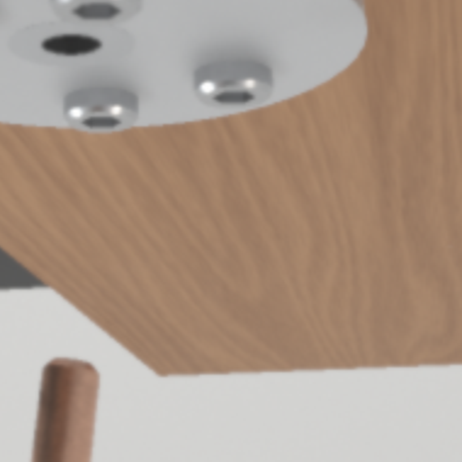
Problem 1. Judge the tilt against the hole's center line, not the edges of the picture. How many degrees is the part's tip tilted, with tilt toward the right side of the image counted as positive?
7°
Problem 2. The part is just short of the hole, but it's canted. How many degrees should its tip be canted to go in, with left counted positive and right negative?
+7°
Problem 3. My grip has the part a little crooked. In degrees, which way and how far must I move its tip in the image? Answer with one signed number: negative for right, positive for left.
7°
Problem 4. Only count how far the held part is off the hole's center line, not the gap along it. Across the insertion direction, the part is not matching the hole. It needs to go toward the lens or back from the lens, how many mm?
Toward the lens, 4.4 mm.
